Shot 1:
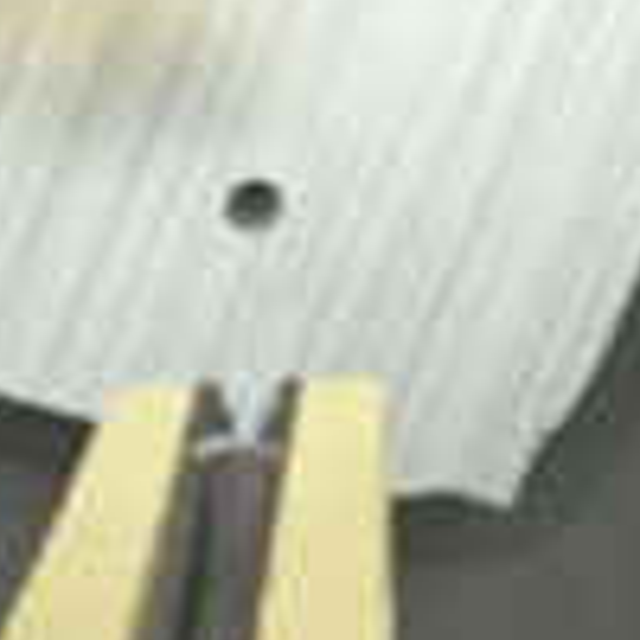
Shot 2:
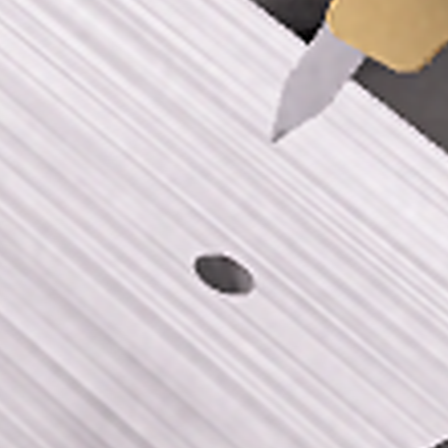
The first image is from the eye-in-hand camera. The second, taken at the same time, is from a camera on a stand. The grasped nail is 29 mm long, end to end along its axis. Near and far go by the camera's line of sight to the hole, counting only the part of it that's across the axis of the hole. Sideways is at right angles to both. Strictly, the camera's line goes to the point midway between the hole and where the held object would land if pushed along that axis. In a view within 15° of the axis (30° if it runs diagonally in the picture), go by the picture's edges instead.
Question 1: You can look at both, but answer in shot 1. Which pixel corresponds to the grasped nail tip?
x=280, y=257
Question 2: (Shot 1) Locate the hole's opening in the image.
x=254, y=205
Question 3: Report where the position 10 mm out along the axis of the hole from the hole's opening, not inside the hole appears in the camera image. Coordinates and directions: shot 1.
x=266, y=258
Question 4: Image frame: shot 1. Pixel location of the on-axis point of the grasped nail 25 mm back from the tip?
x=245, y=458
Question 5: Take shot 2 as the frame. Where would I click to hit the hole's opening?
x=224, y=274
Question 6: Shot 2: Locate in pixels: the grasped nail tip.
x=273, y=139
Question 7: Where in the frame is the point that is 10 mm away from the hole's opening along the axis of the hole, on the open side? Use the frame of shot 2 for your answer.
x=272, y=181
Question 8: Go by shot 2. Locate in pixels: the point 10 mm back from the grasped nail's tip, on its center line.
x=329, y=61
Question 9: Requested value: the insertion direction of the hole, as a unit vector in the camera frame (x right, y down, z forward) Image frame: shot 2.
[-0.25, 0.70, 0.67]
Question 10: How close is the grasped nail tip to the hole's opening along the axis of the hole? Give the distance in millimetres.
13.0 mm
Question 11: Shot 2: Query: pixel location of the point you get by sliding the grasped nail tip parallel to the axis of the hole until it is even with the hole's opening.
x=210, y=261
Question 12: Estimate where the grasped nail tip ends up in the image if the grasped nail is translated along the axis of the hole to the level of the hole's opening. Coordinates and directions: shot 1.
x=264, y=188
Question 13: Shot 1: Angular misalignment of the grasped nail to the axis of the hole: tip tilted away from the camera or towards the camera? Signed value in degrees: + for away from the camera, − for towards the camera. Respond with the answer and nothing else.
-4
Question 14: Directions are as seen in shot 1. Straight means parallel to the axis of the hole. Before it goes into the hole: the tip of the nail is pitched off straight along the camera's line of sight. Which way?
Toward the lens
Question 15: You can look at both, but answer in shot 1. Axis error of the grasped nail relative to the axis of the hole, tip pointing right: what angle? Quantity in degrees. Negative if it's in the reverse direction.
+13
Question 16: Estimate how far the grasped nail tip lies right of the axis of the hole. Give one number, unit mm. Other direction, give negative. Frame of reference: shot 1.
+1.1
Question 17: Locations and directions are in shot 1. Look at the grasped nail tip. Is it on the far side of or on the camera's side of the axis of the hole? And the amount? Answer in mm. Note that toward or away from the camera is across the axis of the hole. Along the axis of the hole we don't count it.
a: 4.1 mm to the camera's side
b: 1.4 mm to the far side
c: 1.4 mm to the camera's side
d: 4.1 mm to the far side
c
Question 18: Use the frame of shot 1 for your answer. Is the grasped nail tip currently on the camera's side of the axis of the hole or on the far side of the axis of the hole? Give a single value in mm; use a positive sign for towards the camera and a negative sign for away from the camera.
+1.4
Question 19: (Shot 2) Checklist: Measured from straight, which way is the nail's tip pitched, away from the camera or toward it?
The tip is pitched 12° away from the camera.
